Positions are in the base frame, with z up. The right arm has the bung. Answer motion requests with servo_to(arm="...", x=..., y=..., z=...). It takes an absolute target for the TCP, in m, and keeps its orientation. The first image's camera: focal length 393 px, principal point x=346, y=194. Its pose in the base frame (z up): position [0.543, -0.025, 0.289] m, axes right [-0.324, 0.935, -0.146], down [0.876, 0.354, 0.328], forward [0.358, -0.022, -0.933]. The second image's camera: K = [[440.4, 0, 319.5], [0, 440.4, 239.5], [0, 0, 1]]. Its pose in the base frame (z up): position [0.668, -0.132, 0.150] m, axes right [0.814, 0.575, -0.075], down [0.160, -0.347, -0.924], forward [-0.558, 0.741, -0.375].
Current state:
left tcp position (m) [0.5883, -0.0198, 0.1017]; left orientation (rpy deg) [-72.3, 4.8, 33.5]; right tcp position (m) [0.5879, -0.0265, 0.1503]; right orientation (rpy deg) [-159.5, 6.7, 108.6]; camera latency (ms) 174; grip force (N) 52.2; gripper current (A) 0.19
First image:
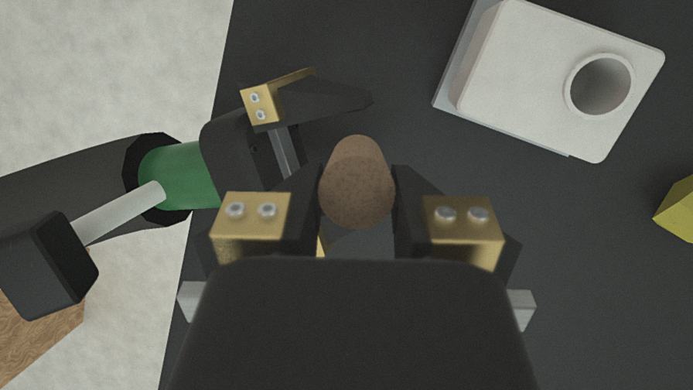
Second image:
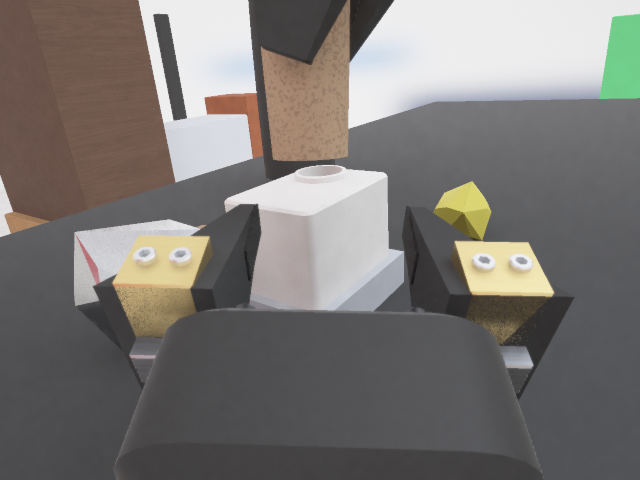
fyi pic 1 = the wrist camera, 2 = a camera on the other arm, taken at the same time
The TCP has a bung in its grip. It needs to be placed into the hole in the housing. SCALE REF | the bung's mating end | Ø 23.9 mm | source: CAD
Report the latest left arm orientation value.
[-72.3, 4.8, 33.5]

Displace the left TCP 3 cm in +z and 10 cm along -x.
servo_to(arm="left", x=0.4883, y=-0.0198, z=0.1317)
